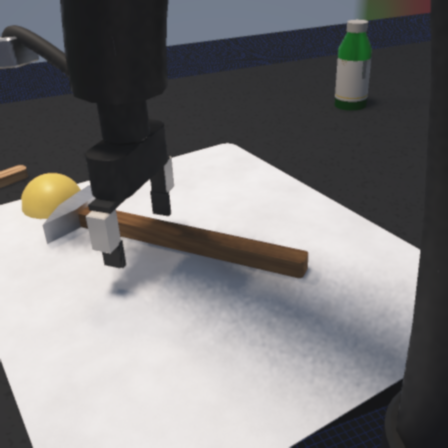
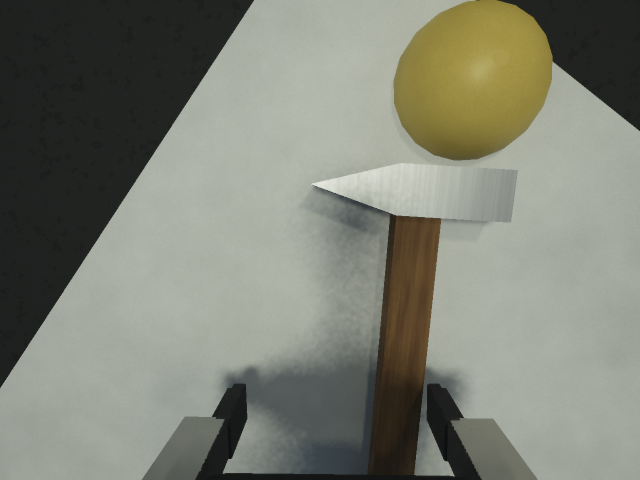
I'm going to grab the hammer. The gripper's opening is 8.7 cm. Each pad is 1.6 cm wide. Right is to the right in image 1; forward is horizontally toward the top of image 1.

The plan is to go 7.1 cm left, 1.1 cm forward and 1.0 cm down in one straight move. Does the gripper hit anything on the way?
Yes.
